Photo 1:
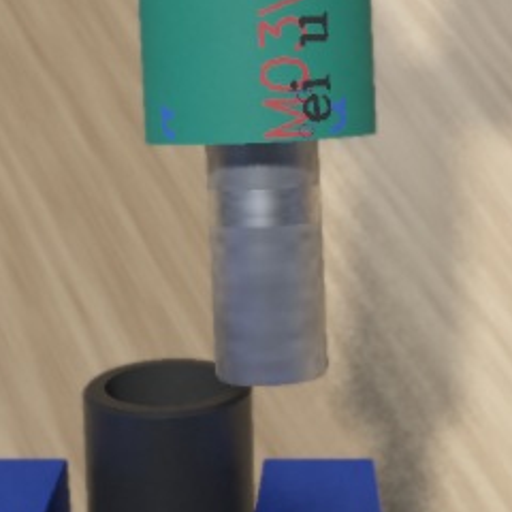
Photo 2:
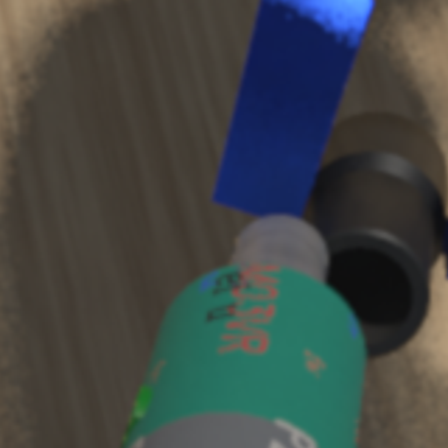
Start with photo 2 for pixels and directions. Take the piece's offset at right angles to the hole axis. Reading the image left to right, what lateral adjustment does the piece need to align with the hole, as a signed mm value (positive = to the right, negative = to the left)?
+8.5 mm
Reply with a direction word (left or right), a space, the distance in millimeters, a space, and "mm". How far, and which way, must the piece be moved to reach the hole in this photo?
right 8.5 mm
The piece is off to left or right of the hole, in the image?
Left
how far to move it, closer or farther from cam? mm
farther, 3.1 mm
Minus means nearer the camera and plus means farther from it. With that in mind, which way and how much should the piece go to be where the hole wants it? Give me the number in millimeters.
+3.1 mm
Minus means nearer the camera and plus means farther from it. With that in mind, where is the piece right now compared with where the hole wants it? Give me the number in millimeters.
-3.1 mm
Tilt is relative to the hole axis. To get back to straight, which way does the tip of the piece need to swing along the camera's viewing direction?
Away from the camera
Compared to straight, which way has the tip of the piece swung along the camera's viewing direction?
Toward the camera
